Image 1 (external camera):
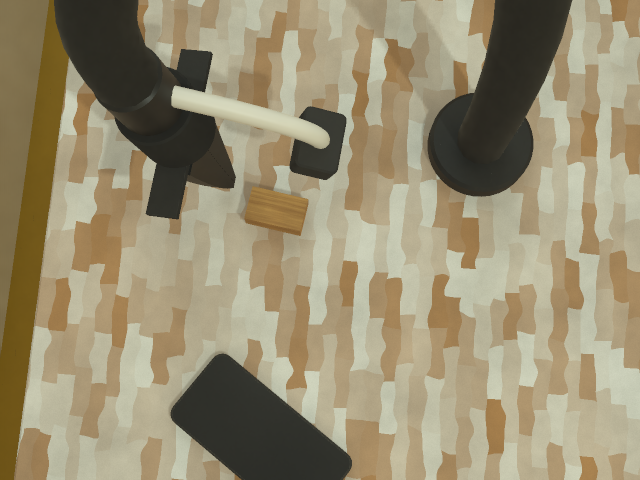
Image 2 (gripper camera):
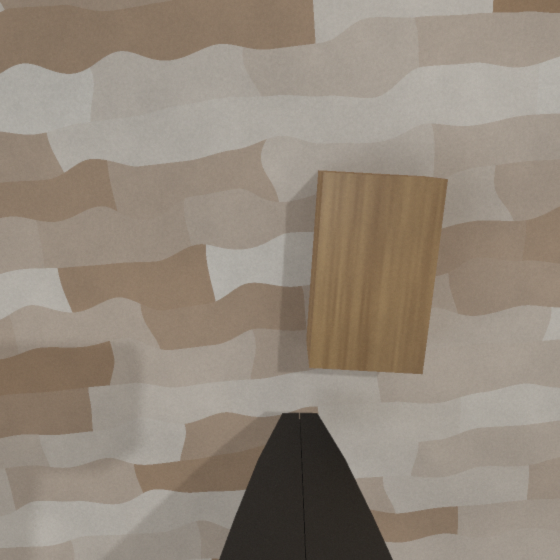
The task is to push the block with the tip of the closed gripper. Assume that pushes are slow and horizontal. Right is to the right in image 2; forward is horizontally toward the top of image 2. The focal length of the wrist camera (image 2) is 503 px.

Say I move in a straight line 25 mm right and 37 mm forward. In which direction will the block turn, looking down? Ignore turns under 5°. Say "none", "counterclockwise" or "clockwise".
counterclockwise
